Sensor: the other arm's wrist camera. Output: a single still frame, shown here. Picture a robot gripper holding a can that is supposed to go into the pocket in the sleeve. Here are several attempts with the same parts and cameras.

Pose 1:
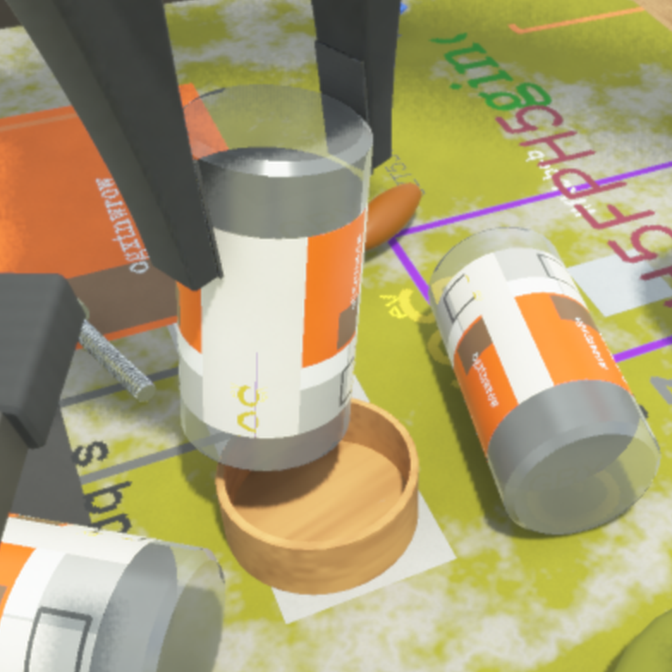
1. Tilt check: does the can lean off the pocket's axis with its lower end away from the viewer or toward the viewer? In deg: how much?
6 deg toward

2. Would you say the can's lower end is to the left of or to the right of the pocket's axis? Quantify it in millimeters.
10.7 mm left

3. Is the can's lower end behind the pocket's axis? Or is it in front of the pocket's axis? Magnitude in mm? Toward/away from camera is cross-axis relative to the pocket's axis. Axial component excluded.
12.4 mm behind
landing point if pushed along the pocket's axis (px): [268, 433]
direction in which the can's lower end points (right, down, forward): [-0.15, 0.82, 0.56]
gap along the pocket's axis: 4.9 mm

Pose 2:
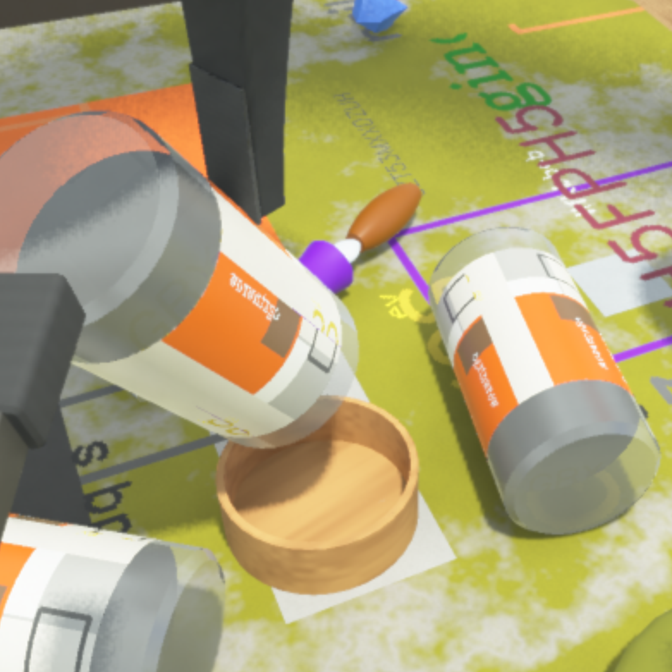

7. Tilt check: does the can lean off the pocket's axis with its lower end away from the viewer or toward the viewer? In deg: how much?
24 deg away

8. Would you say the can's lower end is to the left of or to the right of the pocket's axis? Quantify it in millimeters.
6.2 mm left

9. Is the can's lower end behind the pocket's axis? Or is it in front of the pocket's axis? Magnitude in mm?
7.3 mm behind
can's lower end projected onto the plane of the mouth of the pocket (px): [289, 446]
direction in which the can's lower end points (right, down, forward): [0.25, 0.34, 0.91]
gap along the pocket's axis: 27.8 mm

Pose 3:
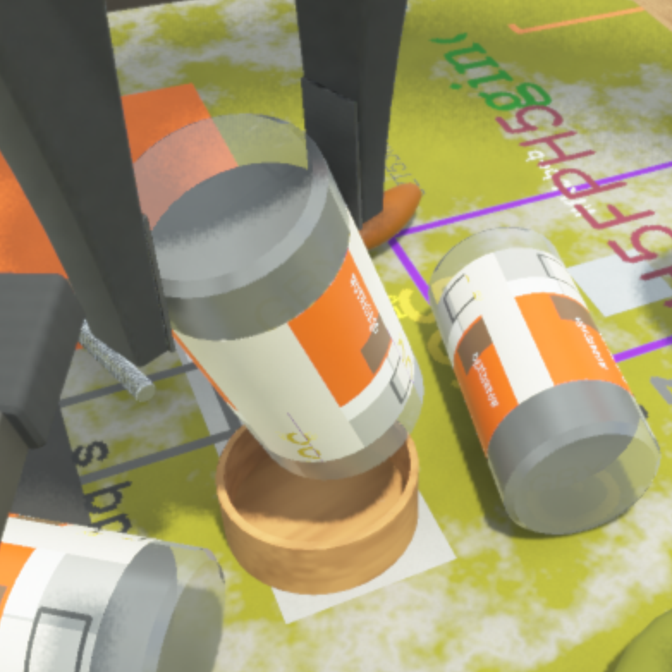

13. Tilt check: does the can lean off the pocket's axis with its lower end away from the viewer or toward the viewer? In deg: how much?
14 deg away

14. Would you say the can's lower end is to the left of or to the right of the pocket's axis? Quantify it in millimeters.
6.6 mm right

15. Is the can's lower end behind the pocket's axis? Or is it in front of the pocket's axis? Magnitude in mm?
3.6 mm behind
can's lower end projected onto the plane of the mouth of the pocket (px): [345, 451]
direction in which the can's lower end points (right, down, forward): [0.15, 0.52, 0.84]
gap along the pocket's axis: 16.6 mm

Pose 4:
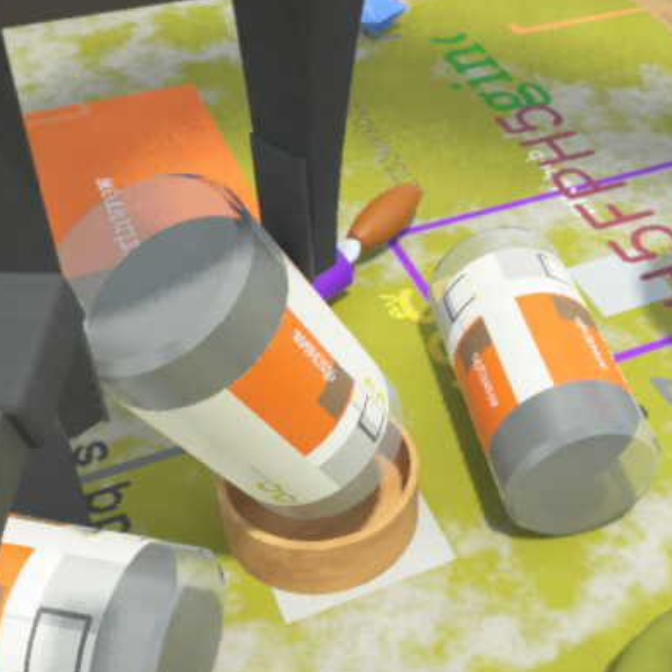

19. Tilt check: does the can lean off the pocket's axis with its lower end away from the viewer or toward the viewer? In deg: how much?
16 deg away

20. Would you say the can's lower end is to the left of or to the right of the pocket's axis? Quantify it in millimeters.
1.9 mm right

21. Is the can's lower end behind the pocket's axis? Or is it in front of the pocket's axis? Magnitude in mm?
2.7 mm in front
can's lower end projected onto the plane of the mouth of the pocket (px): [327, 473]
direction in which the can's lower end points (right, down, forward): [0.24, 0.46, 0.85]
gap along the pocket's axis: 12.4 mm

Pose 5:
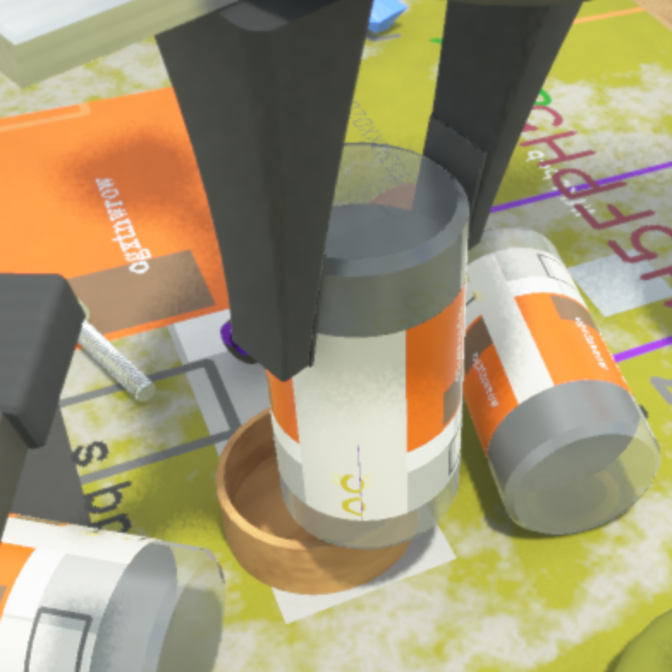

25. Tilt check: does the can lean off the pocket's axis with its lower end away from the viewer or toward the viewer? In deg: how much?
0 deg

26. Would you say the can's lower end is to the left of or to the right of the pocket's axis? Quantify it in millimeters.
11.7 mm right

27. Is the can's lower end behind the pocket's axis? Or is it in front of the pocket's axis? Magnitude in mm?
13.1 mm in front
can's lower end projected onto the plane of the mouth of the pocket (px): [372, 504]
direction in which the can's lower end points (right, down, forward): [-0.06, 0.74, 0.66]
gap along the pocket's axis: 8.1 mm

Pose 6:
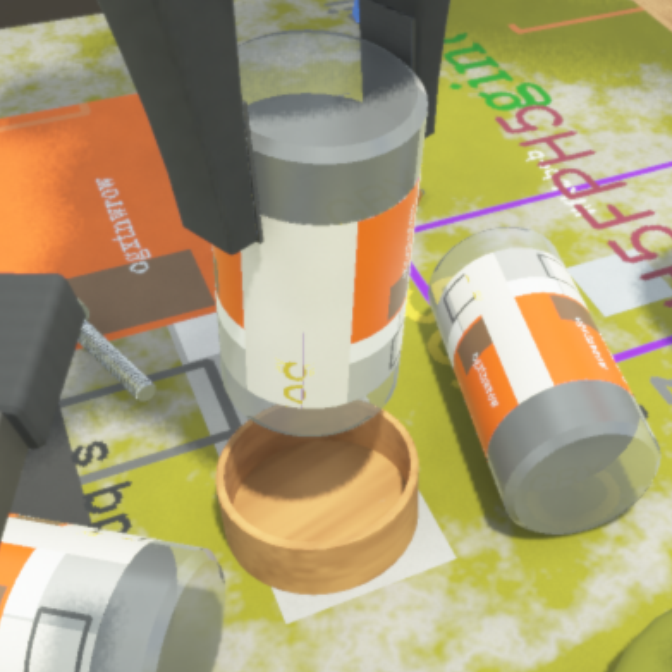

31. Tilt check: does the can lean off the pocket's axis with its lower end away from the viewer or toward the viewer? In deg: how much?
5 deg away

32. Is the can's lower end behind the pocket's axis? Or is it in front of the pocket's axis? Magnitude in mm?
8.2 mm behind
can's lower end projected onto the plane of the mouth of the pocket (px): [317, 440]
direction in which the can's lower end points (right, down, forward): [-0.15, 0.69, 0.71]
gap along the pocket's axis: 23.1 mm
